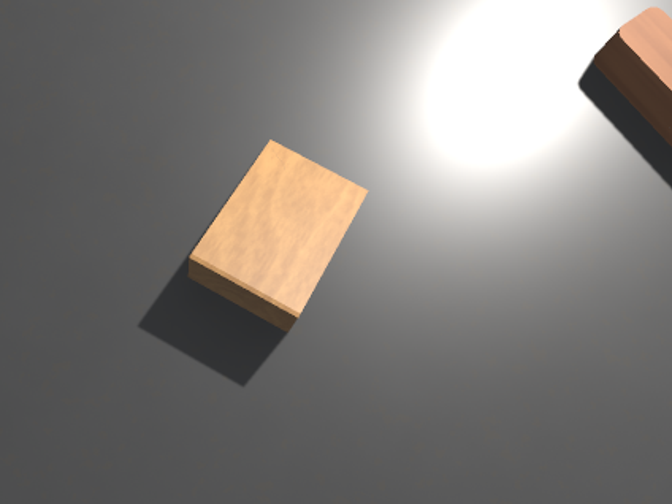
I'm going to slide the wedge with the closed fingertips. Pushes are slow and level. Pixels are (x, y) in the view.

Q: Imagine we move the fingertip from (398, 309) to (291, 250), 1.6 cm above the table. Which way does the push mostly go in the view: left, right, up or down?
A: left

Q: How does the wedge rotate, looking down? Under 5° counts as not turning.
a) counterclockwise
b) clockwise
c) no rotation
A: c
